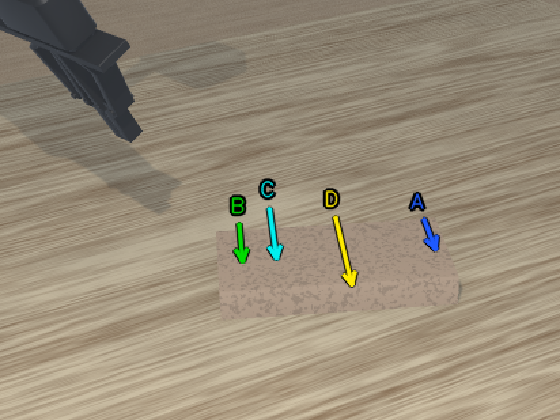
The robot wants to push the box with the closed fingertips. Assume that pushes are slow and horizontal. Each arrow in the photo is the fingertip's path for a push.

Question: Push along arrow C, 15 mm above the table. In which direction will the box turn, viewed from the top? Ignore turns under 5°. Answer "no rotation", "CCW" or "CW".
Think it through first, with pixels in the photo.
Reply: The push goes from (269, 208) to (276, 257).
In the photo, it goes mostly down.
The center of mass is at (333, 266). Projected to the push's height, it's at (333, 261).
The push's line passes left of the center of mass.
Pushing down, left of the center of mass, turns it counterclockwise.
Answer: CCW
